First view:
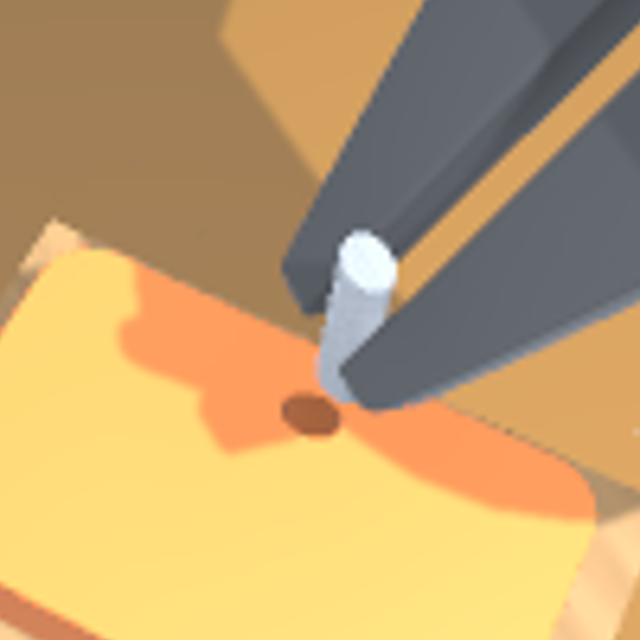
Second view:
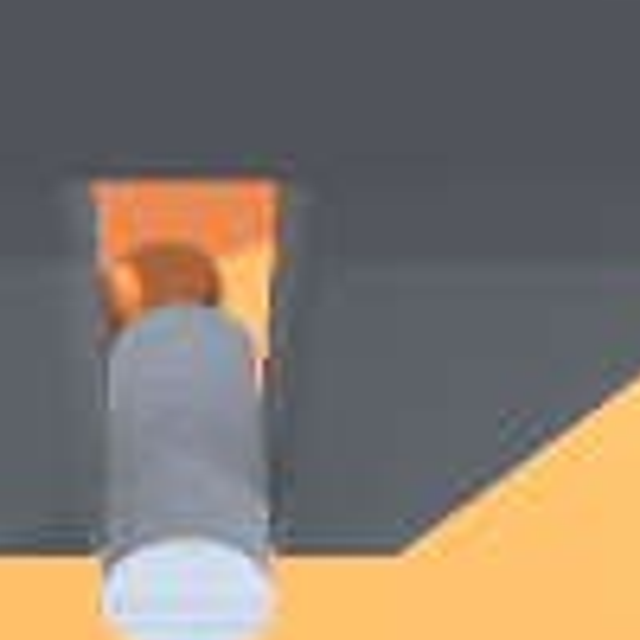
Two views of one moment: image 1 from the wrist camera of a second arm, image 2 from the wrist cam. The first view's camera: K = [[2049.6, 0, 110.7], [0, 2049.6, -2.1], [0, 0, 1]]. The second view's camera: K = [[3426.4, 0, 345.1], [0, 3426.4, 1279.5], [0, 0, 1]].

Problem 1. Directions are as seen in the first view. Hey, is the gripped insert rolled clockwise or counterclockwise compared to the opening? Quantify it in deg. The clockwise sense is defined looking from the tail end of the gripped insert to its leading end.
35° clockwise
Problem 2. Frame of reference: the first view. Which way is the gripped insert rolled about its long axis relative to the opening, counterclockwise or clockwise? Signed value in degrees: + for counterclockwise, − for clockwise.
-35
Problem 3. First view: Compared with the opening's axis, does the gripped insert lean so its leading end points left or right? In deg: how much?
2° left
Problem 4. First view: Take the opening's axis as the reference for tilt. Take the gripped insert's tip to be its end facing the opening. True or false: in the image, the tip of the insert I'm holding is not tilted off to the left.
False
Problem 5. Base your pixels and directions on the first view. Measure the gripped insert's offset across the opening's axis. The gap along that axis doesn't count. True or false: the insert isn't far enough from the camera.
True
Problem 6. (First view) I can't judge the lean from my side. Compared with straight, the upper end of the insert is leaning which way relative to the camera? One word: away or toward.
toward
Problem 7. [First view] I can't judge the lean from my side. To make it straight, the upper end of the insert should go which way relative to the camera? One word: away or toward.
away
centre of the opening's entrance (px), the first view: [311, 414]
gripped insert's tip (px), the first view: [341, 376]
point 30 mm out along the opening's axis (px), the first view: [326, 307]
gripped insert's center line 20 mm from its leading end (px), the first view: [355, 314]
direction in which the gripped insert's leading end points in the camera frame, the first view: [0.00, 0.54, 0.84]
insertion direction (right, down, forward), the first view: [0.01, 0.62, 0.78]
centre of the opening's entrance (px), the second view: [155, 306]
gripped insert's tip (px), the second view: [186, 357]
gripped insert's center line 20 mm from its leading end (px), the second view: [186, 486]
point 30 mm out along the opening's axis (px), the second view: [99, 467]
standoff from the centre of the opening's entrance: 15.4 mm
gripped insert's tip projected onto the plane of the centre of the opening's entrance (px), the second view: [209, 281]
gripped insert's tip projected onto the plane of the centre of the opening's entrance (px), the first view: [333, 428]
